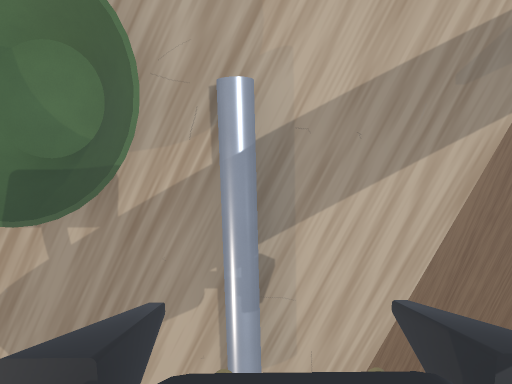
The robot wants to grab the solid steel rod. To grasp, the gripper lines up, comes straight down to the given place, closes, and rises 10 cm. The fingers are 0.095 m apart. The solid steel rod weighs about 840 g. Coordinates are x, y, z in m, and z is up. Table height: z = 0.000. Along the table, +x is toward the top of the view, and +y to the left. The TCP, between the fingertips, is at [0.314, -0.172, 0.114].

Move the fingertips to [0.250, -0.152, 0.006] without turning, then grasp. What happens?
It swings in the fingers, since they grip too far from its center of mass.

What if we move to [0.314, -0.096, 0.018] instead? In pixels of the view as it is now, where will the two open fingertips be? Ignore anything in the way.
[89, 243] and [226, 242]

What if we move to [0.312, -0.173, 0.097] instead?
[176, 294] and [379, 292]

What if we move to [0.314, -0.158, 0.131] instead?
[115, 330] and [373, 327]

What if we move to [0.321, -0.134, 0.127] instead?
[53, 306] and [305, 304]

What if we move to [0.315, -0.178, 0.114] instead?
[178, 304] and [405, 302]

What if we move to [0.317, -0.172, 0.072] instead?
[184, 265] and [361, 263]

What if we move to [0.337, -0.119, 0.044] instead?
[105, 218] and [261, 217]

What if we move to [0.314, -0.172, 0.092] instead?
[176, 286] and [373, 285]
